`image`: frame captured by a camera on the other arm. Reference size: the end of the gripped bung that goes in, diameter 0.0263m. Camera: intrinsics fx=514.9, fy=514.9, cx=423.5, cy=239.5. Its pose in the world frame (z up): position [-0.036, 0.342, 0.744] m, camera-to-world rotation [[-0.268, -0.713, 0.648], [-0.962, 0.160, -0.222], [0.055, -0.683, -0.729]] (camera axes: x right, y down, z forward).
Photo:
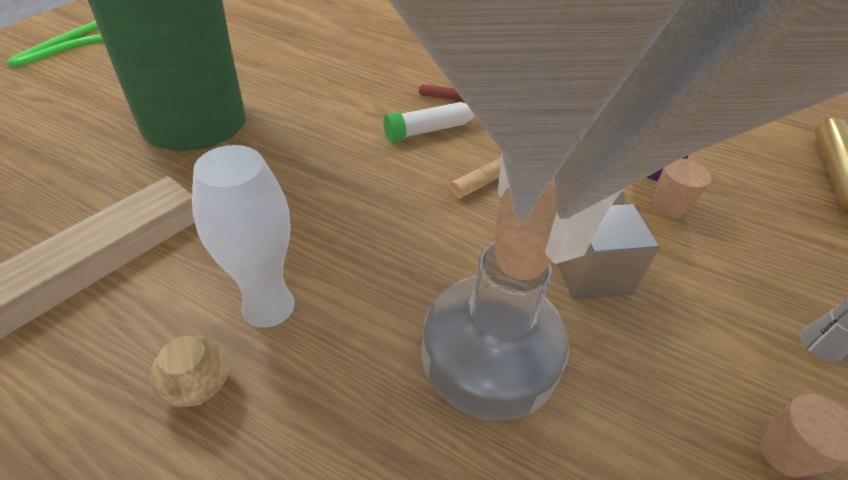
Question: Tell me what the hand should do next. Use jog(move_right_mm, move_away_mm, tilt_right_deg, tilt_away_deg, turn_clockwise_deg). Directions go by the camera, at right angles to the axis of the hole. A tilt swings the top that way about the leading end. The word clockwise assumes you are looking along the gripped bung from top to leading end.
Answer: jog(-1.1, -1.3, -3, 3, 0)
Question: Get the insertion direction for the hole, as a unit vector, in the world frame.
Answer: [0.00, 0.00, -1.00]
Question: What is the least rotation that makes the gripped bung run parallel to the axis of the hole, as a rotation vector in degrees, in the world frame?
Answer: [0, 4, 0]
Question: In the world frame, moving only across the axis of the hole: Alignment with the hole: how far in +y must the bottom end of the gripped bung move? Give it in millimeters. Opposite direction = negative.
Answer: 1.7
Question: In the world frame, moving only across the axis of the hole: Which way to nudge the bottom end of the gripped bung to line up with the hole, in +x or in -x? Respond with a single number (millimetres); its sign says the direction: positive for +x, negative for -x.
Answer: -0.4
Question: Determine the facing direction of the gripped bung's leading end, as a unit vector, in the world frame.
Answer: [0.07, 0.01, -1.00]
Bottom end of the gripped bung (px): (520, 259)
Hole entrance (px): (515, 264)
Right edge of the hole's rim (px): (548, 274)
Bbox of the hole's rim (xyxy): [482, 240, 548, 291]
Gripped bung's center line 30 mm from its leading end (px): (539, 208)
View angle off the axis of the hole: 42°
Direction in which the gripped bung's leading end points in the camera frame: [-0.08, 0.63, 0.77]
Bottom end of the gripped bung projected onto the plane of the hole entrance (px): (519, 263)
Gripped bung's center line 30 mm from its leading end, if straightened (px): (536, 204)
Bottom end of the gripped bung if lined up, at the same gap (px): (516, 260)
